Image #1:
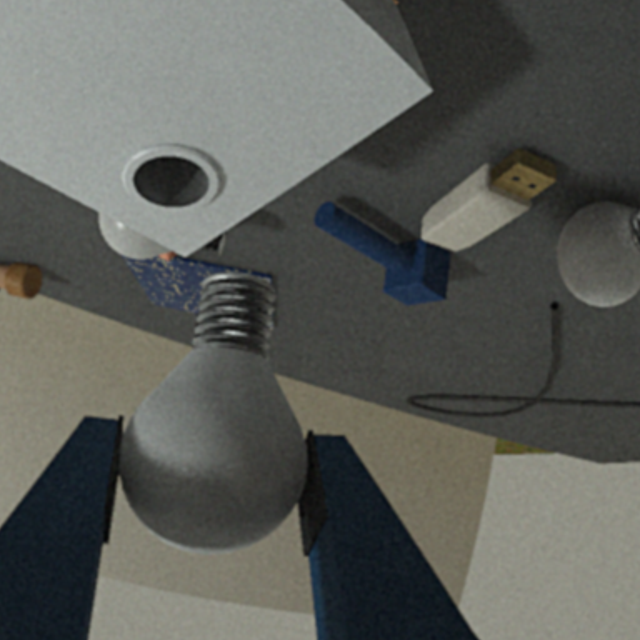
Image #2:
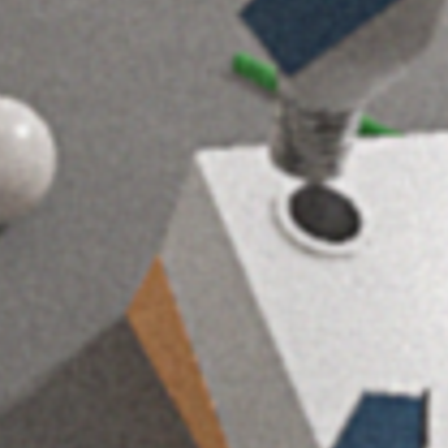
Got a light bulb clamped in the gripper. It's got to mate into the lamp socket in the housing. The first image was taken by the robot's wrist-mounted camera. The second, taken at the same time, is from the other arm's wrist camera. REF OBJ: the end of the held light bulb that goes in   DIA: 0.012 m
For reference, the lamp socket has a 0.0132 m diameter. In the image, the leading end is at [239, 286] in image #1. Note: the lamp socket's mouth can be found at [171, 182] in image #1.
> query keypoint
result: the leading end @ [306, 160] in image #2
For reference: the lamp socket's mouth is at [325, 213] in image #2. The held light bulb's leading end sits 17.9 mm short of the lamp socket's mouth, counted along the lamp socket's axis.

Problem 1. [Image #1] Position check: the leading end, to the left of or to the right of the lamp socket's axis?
Right
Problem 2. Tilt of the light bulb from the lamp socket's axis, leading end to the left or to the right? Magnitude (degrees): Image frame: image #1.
6 degrees right
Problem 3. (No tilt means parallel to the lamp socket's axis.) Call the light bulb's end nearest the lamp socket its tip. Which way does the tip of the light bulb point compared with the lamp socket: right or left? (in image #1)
Right
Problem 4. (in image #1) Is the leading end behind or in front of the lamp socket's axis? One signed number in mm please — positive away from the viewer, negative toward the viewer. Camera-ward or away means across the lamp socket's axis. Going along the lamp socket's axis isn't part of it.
4
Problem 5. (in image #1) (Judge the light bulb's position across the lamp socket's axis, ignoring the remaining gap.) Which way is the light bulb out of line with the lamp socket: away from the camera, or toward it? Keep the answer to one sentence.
It is out of line away from the camera.
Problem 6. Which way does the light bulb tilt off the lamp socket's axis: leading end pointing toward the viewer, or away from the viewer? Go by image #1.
Toward
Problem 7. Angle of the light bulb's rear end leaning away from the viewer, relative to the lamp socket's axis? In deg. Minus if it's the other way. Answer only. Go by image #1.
10
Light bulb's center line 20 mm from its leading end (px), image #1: [221, 411]
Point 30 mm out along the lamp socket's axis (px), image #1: [156, 340]
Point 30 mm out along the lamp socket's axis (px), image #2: [390, 72]
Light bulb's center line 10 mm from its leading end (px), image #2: [320, 100]
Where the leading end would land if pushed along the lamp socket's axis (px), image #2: [270, 243]
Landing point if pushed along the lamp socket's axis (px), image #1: [238, 200]
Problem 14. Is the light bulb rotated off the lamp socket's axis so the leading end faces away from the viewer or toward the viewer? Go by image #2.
Toward
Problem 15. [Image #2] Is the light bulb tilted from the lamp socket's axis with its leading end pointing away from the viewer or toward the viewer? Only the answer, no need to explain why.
Toward
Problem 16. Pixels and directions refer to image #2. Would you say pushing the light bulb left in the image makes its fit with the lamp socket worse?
Yes
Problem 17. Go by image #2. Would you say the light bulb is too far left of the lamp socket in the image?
Yes
